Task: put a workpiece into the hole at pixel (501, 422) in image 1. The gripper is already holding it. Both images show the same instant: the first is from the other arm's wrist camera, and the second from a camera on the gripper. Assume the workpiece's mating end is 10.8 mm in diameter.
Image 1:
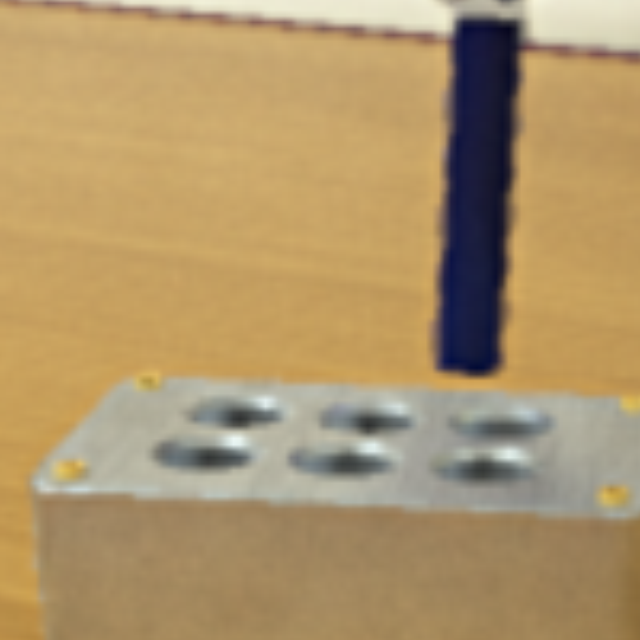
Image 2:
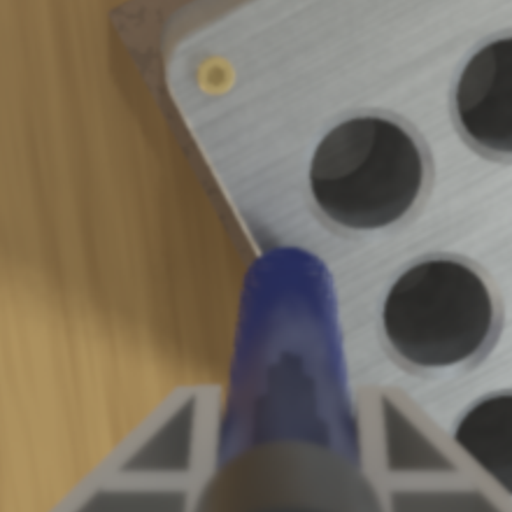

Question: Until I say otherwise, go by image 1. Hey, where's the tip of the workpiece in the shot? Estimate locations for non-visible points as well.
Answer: [467, 369]
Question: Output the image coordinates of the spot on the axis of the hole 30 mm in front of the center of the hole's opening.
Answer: [502, 209]
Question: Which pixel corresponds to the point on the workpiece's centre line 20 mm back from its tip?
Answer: [476, 231]
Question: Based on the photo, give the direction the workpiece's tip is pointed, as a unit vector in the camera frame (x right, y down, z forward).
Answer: [-0.07, 0.91, 0.40]
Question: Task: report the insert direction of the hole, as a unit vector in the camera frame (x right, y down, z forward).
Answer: [-0.01, 0.89, 0.46]
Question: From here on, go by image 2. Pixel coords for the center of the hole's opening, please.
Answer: [367, 175]
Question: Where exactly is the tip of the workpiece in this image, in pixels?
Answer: [288, 290]
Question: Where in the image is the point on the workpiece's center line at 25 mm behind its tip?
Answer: [288, 344]
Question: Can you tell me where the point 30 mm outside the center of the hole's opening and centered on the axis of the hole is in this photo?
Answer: [411, 222]
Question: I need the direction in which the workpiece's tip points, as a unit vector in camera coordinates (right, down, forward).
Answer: [0.00, -0.25, 0.97]
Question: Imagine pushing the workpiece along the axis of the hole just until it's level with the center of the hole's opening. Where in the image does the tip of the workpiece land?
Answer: [285, 284]
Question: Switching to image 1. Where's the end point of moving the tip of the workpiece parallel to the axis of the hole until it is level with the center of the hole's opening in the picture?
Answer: [467, 392]
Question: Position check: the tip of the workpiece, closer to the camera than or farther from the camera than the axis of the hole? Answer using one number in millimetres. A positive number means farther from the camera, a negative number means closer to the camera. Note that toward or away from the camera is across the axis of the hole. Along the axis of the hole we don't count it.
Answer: +15.0
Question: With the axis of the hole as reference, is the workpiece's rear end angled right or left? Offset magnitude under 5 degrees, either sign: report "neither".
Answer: neither
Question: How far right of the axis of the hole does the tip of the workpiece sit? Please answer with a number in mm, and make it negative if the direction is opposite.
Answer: -5.0
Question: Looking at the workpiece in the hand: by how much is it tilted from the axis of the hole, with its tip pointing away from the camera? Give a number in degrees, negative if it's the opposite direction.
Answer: -4
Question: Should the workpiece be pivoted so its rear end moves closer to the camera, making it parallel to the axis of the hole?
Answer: Yes
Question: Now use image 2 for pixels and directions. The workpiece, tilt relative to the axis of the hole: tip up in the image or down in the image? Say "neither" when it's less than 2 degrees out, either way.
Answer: neither
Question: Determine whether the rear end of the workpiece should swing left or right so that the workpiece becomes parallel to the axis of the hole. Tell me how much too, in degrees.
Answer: 5 degrees right
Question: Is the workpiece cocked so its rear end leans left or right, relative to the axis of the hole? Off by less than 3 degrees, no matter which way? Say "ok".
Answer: Left
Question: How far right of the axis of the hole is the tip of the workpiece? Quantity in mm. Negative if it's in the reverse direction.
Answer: -9.5
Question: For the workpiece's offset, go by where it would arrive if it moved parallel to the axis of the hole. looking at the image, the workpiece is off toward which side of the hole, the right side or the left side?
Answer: the left side
